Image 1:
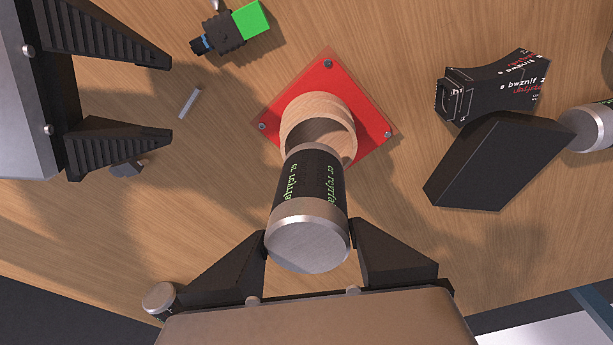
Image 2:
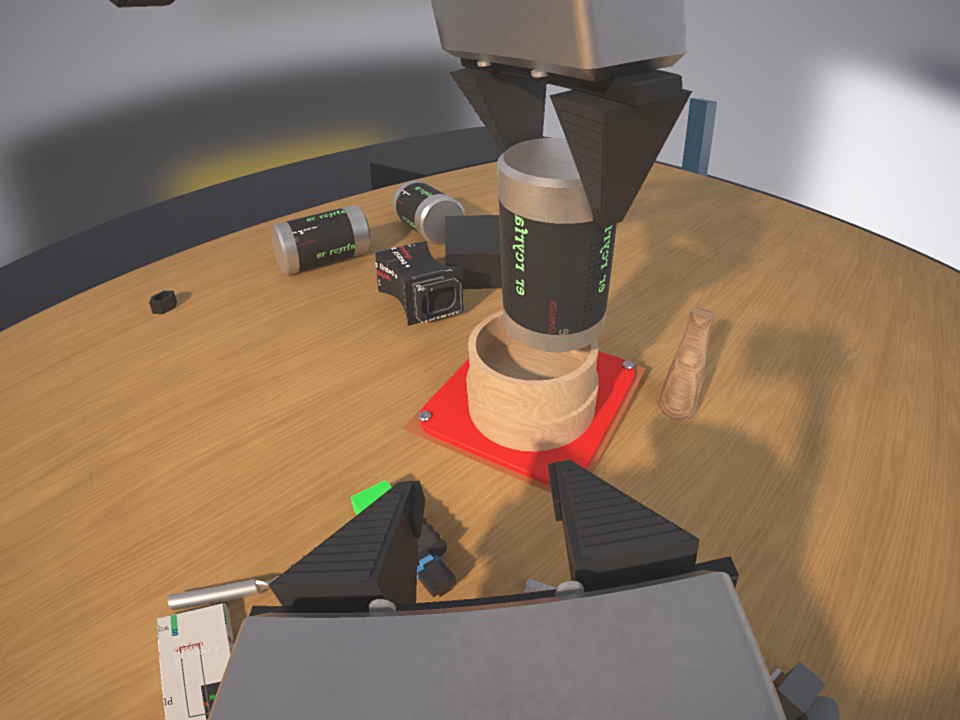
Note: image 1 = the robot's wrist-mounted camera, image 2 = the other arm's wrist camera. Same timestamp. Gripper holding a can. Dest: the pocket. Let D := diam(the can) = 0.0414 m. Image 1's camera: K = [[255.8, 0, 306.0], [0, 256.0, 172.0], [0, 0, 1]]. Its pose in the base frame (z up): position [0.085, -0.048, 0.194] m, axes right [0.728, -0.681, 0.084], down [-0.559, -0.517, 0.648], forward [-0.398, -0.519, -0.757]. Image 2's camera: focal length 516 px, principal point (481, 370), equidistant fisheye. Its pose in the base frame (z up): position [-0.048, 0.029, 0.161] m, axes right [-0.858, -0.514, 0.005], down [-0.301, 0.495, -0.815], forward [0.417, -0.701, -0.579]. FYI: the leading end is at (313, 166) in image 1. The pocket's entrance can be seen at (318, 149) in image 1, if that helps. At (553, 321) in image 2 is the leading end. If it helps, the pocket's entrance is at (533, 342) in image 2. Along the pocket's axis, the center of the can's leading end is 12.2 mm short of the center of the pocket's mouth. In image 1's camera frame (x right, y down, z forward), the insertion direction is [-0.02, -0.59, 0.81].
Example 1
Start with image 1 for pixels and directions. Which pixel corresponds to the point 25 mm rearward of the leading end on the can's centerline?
(311, 189)
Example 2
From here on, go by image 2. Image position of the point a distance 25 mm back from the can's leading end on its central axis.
(556, 270)
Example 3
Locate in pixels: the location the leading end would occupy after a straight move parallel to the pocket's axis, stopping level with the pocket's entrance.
(552, 344)
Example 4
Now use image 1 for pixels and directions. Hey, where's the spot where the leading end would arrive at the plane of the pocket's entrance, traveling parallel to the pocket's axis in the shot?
(312, 157)
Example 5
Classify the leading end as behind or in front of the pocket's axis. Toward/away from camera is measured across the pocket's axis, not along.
Behind
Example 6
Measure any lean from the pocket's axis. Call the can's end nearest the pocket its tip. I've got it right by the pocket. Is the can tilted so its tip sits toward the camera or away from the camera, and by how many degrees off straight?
Tip away from the camera, 2.2°
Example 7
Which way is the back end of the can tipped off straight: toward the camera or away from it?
The back end is tipped toward the camera.
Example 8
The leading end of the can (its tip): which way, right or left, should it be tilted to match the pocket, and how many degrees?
Left, 4.6°
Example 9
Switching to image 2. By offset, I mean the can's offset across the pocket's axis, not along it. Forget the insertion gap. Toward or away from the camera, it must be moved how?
Away from the camera
